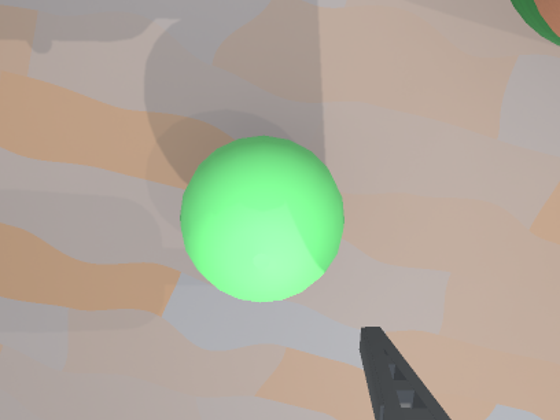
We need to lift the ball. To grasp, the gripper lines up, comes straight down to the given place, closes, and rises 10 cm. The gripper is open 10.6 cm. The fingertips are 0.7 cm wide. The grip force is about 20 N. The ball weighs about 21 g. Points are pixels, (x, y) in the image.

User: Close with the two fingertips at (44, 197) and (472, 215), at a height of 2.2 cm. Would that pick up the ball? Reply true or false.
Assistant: true
